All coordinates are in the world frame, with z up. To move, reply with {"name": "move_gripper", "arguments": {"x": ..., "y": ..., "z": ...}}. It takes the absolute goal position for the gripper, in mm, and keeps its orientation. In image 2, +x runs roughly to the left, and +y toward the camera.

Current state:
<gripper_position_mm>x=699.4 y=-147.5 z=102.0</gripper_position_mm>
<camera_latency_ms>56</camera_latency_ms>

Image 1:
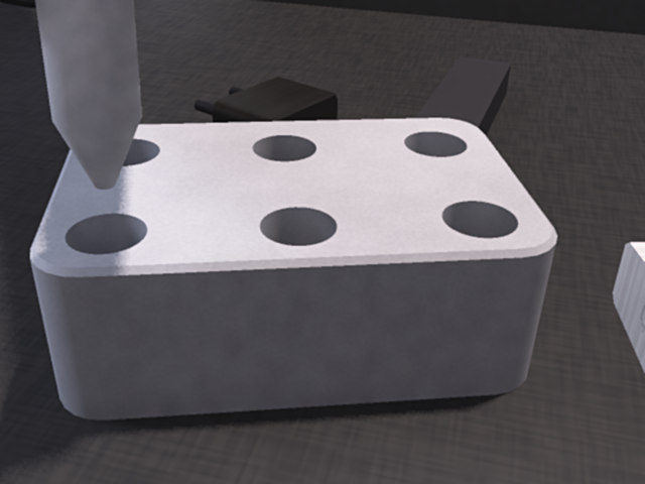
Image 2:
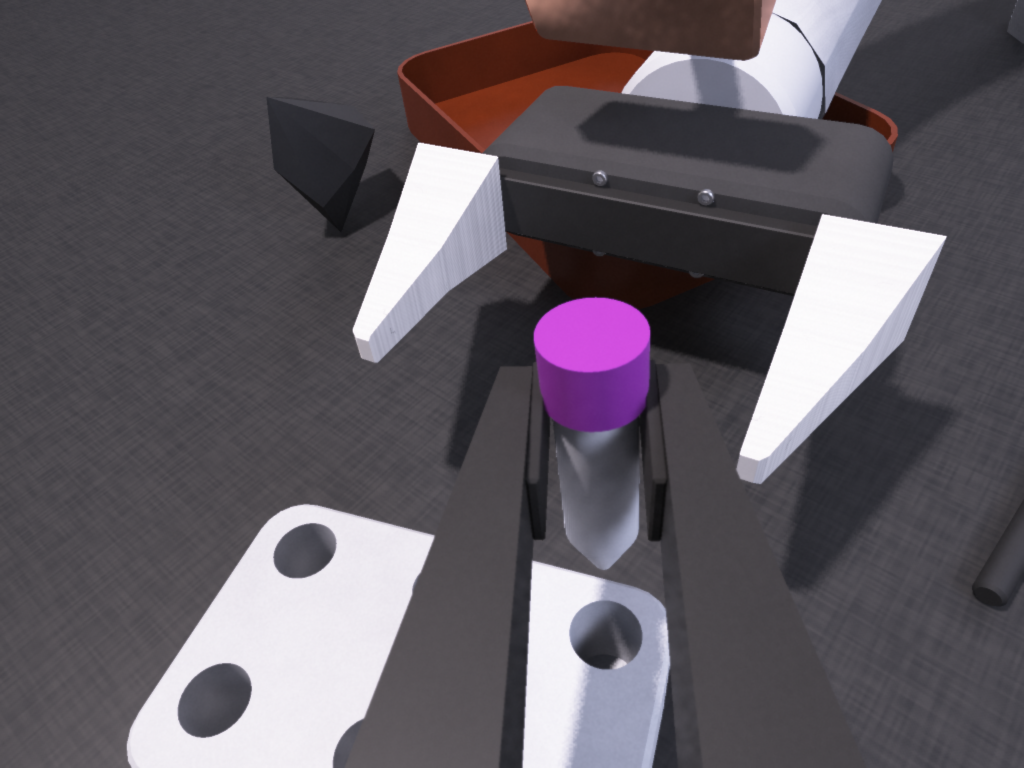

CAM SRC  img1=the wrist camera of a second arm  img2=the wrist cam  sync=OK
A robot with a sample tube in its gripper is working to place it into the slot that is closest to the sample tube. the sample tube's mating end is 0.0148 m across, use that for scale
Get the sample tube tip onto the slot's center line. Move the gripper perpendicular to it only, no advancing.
{"name": "move_gripper", "arguments": {"x": 699.5, "y": -138.7, "z": 102.0}}
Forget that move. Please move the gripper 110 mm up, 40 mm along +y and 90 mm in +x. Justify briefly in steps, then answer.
Now at x=699.4 y=-147.5 z=102.0
Move by x=90.0 y=40.0 z=110.0
x: 699.4 + 90.0 = 789.4
y: -147.5 + 40.0 = -107.5
z: 102.0 + 110.0 = 212.0
Answer: {"name": "move_gripper", "arguments": {"x": 789.4, "y": -107.5, "z": 212.0}}
